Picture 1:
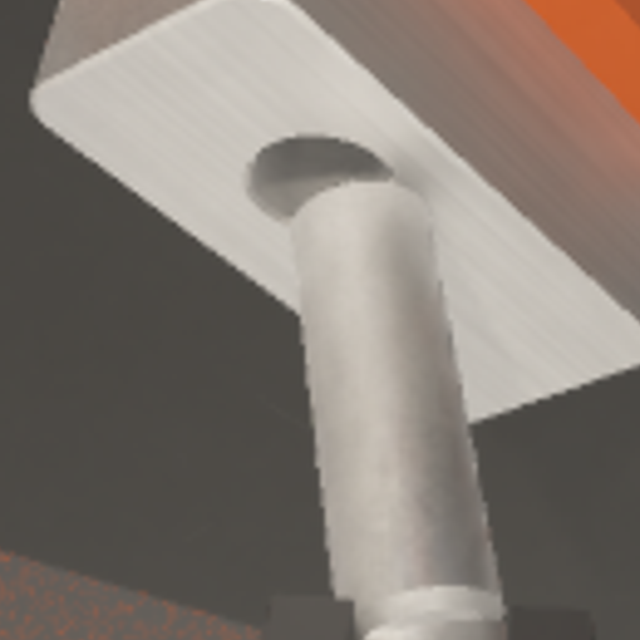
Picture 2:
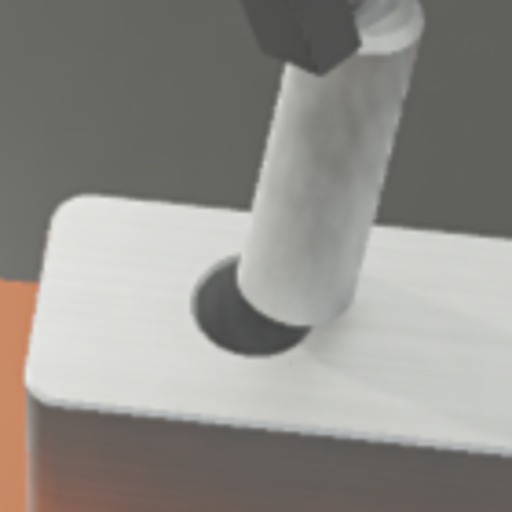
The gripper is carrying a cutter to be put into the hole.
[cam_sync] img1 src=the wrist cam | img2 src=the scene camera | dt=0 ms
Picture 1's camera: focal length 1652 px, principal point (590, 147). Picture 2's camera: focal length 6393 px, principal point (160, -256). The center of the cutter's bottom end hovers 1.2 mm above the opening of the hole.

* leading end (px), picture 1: (358, 214)
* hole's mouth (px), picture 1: (321, 186)
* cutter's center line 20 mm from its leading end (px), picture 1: (388, 409)
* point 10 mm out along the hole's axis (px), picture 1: (308, 279)
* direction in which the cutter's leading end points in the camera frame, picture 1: [-0.21, -0.75, 0.62]
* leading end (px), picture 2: (294, 291)
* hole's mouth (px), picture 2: (256, 304)
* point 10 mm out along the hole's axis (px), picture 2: (258, 244)
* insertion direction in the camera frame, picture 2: [-0.01, 0.67, 0.74]
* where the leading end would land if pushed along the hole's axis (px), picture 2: (293, 298)
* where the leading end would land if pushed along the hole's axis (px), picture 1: (359, 204)

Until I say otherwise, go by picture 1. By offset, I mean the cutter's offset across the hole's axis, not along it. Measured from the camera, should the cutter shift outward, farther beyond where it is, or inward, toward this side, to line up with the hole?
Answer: Inward

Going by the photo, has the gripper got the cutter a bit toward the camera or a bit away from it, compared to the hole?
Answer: A bit away from the camera, 1.8 mm.

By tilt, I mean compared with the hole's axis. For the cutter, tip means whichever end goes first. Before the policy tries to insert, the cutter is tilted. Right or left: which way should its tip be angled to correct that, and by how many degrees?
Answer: Right, 12 degrees

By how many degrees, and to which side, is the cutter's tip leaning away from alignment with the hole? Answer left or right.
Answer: 12 degrees, left
